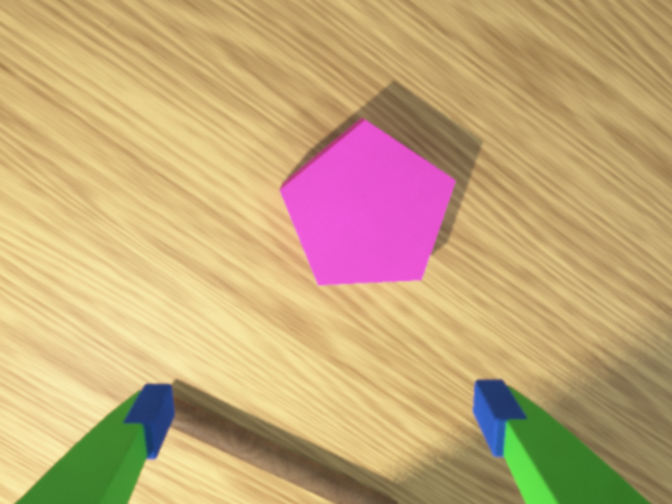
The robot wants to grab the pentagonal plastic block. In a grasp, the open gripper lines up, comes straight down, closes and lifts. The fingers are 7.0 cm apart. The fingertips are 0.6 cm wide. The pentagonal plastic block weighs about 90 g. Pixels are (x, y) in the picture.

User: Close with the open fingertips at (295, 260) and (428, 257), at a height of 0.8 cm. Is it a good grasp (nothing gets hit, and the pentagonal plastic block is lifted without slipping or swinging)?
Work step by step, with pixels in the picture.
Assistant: Way in: clear.
The fingers overlap it by 1.3 cm from their tips.
Width at the pads: 6.0 cm
Once gripped, the pads press on it about 20° from head-on.
Weight: about 90 g
Center of mass: (365, 209), 2.7 cm horizontally from the middle of where it's gripped
The pads can hold that.
Answer: Yes.
